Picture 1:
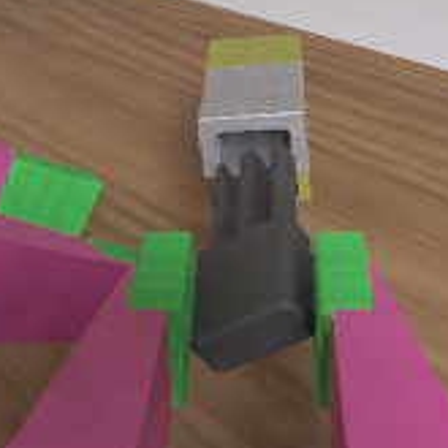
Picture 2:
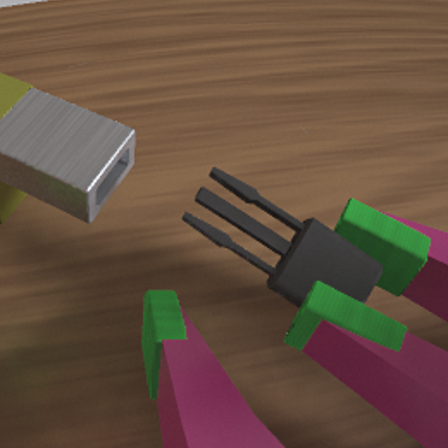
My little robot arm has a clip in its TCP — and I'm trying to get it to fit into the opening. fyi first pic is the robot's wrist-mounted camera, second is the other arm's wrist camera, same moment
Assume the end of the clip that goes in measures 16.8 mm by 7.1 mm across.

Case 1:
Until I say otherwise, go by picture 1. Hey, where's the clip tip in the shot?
(255, 161)
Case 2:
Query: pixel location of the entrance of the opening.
(253, 146)
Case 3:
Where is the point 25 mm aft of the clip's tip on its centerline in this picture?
(254, 240)
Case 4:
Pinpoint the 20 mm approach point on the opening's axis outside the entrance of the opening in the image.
(251, 184)
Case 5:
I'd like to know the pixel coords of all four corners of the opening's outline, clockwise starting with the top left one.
(213, 133), (290, 127), (292, 159), (217, 164)
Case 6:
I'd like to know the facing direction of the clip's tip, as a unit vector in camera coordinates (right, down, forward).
[-0.01, -0.63, 0.78]
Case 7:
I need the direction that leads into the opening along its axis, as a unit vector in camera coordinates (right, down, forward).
[0.00, -0.47, 0.88]
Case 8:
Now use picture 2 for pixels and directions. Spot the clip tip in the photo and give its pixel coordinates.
(197, 193)
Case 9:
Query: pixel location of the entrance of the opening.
(112, 176)
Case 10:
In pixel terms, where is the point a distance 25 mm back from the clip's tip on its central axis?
(280, 246)
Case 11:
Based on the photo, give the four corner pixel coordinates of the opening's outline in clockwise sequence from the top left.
(129, 145), (128, 164), (96, 208), (95, 190)
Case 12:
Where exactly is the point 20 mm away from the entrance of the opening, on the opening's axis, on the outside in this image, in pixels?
(178, 207)
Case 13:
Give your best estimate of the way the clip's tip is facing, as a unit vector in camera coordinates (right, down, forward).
[-0.84, -0.54, 0.12]
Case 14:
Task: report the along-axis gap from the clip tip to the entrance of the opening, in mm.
24.0
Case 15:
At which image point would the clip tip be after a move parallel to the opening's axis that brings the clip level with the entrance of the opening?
(115, 155)
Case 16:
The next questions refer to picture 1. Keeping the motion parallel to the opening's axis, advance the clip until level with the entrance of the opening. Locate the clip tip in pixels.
(257, 117)
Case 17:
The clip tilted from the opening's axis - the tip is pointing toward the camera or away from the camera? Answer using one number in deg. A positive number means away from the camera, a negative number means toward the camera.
-11
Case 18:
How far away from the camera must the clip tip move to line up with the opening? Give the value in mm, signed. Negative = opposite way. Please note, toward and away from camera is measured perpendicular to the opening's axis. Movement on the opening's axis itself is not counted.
7.5
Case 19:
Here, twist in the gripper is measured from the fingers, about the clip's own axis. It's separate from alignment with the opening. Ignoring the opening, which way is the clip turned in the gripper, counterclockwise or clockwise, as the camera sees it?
It's turned counterclockwise in the gripper.
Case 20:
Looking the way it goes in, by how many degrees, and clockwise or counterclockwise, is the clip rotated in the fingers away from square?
It's rotated 31° counterclockwise away from square.
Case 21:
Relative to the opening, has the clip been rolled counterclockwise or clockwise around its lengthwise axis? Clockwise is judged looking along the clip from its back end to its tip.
counterclockwise
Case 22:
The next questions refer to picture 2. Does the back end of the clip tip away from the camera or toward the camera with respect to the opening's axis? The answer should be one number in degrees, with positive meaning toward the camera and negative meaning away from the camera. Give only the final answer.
-9
